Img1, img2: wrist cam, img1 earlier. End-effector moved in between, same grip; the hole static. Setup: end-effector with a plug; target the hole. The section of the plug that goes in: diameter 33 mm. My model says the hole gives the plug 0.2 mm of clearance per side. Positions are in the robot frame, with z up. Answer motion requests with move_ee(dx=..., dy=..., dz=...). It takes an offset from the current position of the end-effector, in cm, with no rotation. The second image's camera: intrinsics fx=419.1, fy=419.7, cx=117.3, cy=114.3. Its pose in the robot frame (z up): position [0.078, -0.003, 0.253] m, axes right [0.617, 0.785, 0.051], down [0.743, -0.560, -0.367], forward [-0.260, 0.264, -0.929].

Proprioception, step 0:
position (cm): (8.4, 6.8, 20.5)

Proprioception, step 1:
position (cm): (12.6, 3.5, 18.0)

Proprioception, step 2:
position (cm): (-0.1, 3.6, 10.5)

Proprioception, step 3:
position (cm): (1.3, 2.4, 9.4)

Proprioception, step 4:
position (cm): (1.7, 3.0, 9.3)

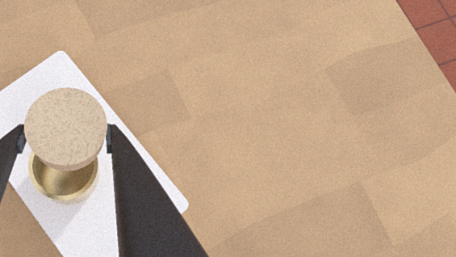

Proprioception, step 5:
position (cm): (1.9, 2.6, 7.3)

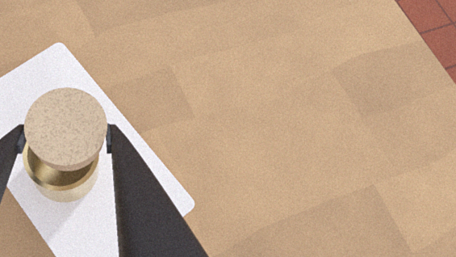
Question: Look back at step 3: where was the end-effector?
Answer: (1.3, 2.4, 9.4)

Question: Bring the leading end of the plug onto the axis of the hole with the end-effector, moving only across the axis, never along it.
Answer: move_ee(dx=-0.1, dy=-0.5, dz=0.0)
